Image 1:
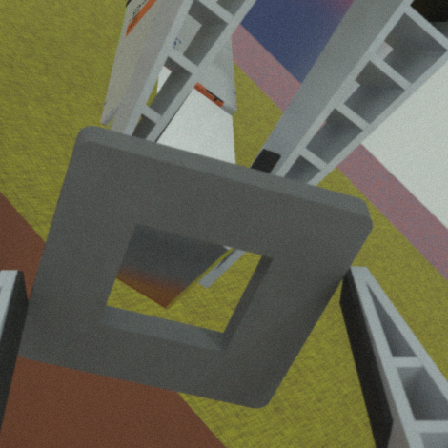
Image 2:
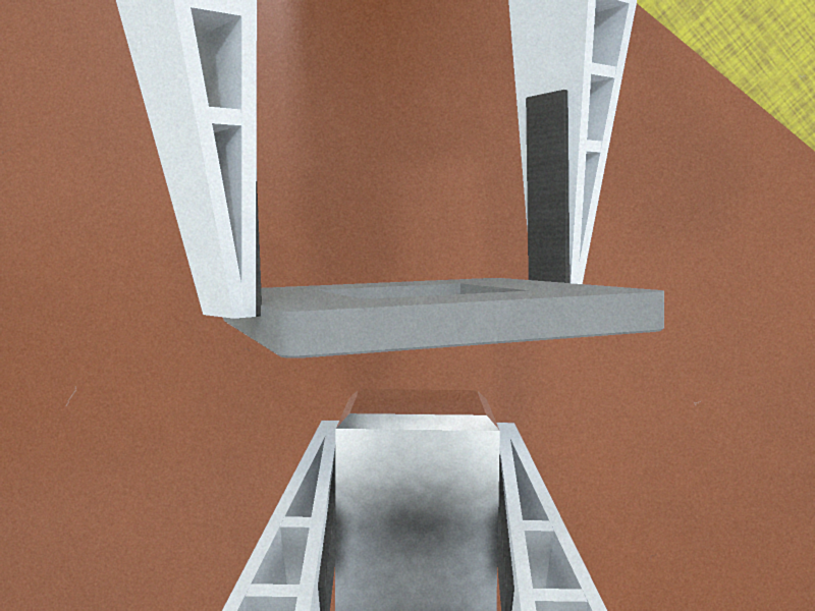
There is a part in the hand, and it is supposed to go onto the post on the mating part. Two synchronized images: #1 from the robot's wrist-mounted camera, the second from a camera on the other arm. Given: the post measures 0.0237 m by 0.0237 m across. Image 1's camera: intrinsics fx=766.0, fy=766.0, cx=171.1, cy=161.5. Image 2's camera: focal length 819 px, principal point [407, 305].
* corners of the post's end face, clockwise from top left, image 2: [359, 388], [476, 390], [486, 415], [349, 413]
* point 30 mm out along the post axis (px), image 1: [149, 368]
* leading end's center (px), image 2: [418, 325]
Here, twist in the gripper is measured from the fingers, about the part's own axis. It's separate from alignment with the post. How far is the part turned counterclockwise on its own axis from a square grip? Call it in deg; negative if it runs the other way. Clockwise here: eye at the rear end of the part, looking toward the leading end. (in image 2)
-19
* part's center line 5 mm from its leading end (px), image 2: [417, 291]
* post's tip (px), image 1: [157, 254]
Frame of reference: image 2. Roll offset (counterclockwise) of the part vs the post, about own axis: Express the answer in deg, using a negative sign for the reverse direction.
+21
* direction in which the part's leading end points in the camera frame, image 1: [0.00, -0.55, 0.83]
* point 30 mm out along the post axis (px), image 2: [420, 211]
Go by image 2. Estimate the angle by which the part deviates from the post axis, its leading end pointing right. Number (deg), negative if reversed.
+2
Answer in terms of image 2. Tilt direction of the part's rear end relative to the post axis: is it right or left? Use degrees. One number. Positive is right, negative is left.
-2
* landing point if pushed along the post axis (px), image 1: [184, 229]
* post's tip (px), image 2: [418, 401]
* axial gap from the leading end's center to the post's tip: 13 mm
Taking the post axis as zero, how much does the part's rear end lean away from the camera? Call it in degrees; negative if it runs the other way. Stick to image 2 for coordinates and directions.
0
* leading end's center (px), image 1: [183, 272]
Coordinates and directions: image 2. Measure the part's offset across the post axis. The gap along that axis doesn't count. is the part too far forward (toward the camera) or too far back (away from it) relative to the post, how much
too far forward, 8 mm
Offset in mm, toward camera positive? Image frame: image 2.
8 mm
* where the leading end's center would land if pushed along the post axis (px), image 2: [417, 412]
